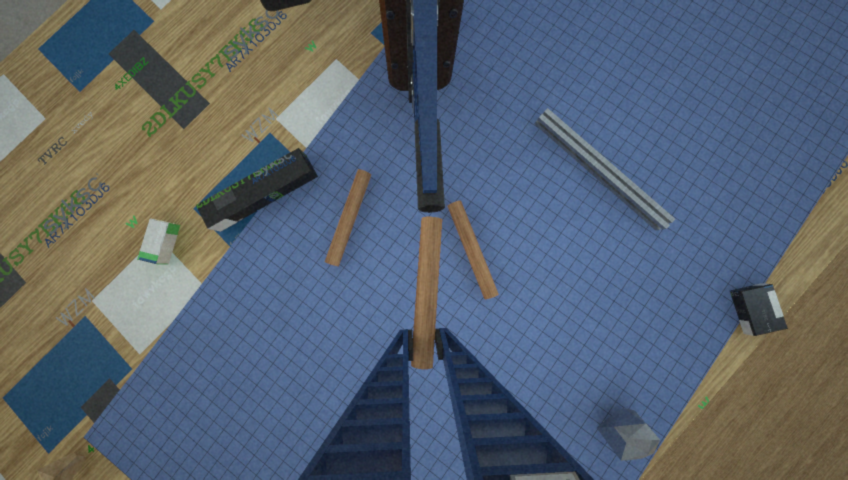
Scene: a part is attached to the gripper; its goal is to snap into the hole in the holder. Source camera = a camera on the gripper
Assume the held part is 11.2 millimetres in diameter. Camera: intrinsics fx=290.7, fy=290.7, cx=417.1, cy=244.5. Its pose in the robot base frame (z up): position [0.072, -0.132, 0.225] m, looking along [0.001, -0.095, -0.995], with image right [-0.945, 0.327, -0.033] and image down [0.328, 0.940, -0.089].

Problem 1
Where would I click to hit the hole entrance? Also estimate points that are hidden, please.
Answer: (431, 208)
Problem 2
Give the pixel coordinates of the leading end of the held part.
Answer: (431, 218)
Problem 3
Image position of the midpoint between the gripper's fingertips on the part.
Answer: (423, 334)
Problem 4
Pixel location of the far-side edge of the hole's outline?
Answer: (431, 212)
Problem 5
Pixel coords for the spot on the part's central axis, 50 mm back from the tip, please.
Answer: (425, 314)
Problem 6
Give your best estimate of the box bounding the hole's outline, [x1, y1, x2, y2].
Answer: [420, 205, 442, 212]
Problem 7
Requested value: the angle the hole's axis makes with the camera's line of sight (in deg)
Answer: 72°
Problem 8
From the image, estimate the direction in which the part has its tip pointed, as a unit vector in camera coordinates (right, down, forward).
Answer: [0.07, -0.99, 0.12]
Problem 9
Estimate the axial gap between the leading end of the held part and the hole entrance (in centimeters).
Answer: 0.5 cm
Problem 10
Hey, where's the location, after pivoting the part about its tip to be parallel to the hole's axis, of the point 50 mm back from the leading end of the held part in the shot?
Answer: (436, 315)
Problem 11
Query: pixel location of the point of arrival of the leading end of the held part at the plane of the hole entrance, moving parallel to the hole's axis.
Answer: (431, 210)
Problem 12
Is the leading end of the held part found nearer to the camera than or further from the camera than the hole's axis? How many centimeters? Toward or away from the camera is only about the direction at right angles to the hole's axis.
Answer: Further, 0.3 cm
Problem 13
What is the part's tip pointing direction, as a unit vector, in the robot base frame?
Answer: [-0.39, -0.92, -0.03]
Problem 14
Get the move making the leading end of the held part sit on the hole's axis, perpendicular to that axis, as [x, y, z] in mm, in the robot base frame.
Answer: [0.0, -0.3, 2.7]
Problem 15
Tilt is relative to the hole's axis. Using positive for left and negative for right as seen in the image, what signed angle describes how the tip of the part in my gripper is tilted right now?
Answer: -7°
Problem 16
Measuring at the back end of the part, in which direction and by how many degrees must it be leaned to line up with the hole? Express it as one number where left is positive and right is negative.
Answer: -7°
